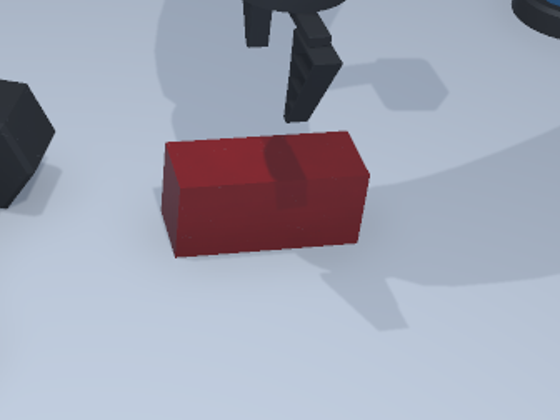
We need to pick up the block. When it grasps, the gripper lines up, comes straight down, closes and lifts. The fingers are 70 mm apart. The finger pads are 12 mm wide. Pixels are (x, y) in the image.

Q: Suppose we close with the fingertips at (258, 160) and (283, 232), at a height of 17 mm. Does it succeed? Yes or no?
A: Yes
